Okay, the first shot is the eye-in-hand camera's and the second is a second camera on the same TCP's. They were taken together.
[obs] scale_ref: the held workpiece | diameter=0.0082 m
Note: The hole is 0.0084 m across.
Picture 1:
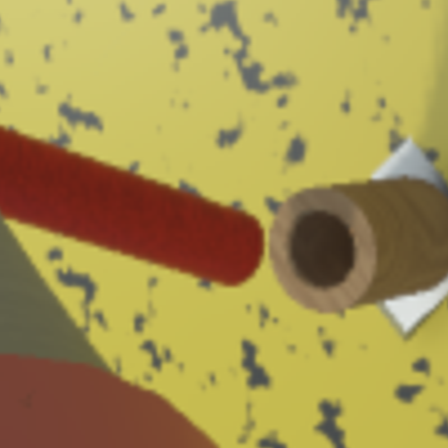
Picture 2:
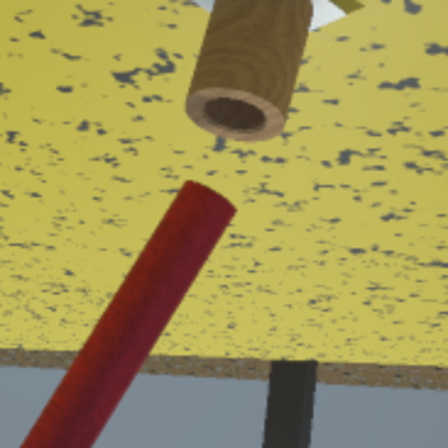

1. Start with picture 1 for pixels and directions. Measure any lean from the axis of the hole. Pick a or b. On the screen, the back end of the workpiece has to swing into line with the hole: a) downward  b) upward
a
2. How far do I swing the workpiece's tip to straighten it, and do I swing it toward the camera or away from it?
2.2°, away from the camera
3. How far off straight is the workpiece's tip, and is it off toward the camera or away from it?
2.2°, toward the camera
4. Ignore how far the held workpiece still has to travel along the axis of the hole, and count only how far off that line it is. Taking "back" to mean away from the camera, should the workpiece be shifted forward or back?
forward
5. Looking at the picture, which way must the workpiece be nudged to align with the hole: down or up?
Down
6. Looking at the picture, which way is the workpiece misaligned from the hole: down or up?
Up
